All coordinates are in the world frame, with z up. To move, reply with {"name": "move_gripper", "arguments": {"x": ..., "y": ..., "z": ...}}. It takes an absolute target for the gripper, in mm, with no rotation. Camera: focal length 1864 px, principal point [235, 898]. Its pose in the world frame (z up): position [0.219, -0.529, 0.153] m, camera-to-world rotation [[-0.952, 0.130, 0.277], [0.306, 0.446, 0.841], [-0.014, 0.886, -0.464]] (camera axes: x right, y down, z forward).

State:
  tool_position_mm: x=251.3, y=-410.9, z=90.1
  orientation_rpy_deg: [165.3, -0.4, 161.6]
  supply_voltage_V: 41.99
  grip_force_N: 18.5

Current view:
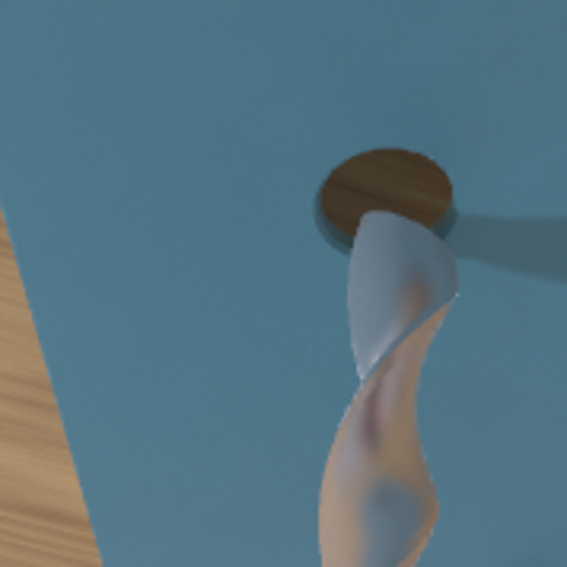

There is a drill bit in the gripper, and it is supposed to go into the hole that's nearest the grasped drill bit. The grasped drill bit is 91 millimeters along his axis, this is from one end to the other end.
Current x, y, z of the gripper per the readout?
x=251.3, y=-410.9, z=90.1

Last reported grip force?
18.5 N

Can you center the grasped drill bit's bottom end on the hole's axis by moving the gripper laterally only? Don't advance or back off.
{"name": "move_gripper", "arguments": {"x": 252.5, "y": -413.8, "z": 90.1}}
